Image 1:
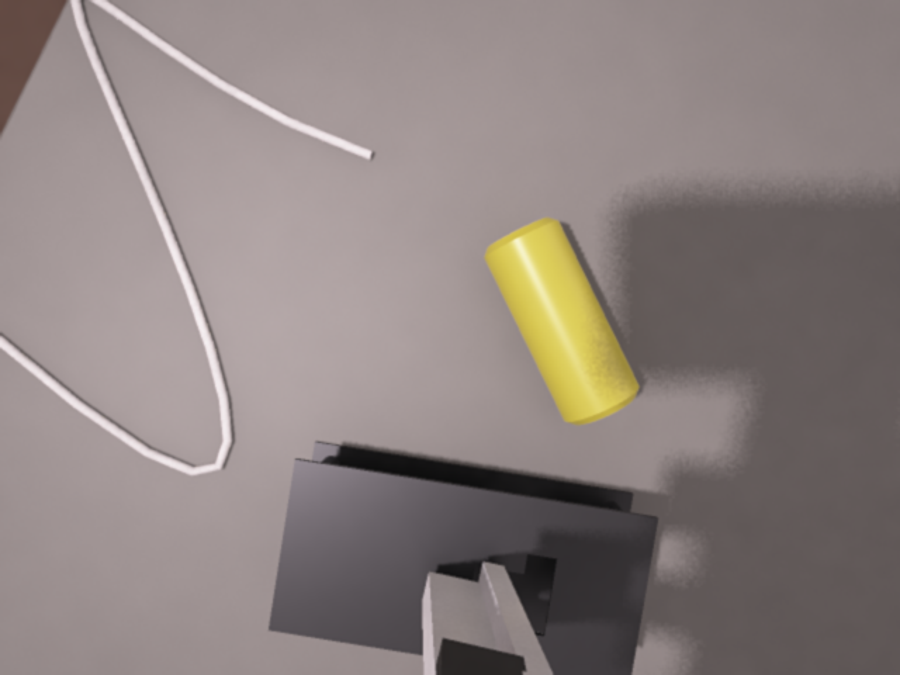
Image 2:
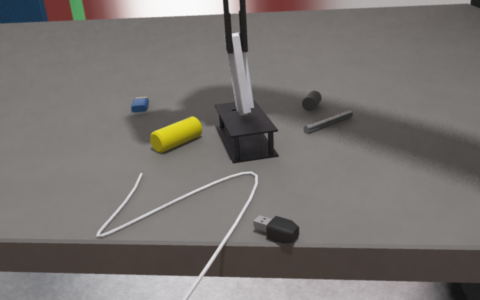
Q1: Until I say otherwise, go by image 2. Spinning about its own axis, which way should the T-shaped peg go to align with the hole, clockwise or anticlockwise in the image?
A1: It should go anticlockwise.
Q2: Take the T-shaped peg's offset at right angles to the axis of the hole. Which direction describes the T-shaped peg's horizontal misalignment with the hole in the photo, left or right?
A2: Right
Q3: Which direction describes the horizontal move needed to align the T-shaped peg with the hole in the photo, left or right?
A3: Left
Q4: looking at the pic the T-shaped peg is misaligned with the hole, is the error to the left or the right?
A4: to the right
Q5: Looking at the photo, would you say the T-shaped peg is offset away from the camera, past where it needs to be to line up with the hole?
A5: No
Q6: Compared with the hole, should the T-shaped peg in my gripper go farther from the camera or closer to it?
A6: It should go farther from the camera.
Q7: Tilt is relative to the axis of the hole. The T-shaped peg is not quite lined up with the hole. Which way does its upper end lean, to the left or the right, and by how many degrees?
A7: To the left, 5°
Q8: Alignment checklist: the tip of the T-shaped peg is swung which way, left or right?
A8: right
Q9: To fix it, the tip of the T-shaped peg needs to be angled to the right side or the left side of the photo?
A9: It needs to be angled to the left side.
